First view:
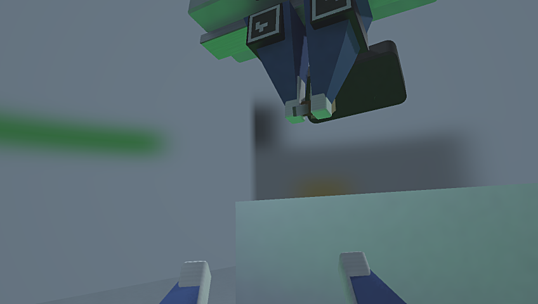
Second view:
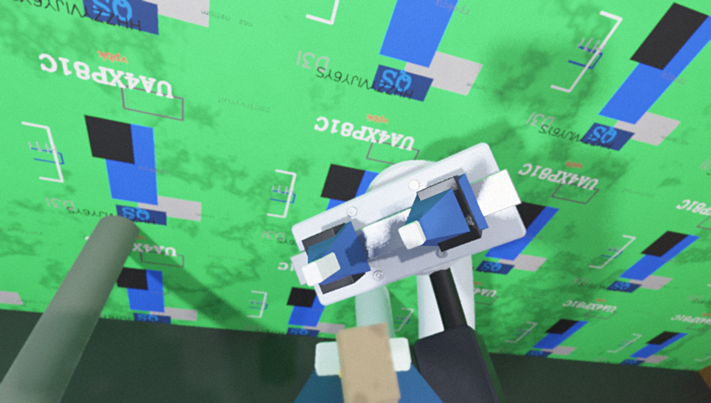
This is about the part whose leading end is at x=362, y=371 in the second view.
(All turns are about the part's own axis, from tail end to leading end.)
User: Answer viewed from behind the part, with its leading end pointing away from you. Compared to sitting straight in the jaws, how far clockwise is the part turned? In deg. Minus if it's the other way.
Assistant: -6
